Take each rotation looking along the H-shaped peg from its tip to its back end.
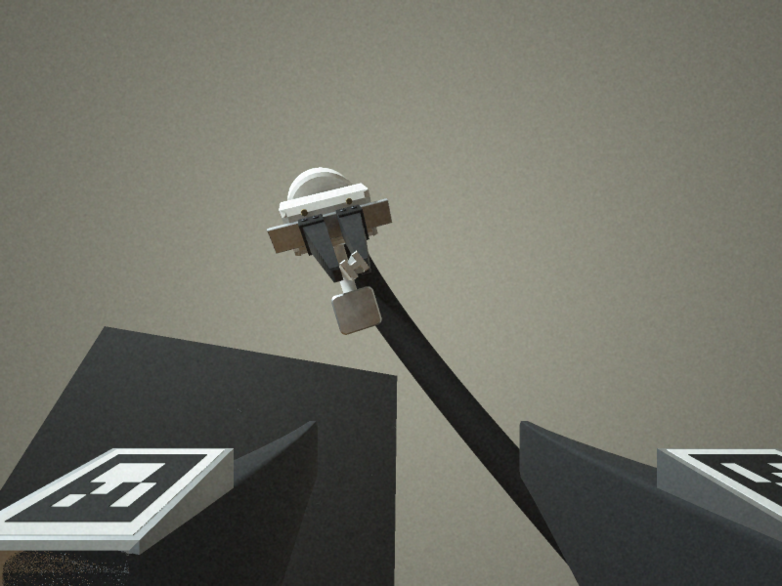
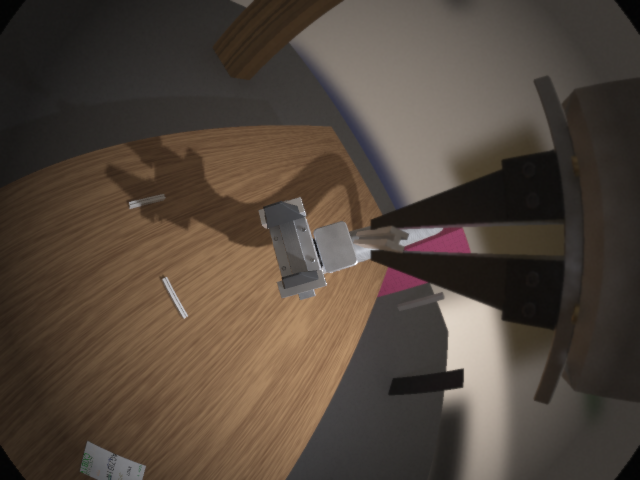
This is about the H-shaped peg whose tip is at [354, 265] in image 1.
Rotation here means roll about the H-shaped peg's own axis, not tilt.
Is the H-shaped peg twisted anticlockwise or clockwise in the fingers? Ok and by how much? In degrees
21 degrees anticlockwise
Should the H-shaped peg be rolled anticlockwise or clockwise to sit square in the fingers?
Clockwise
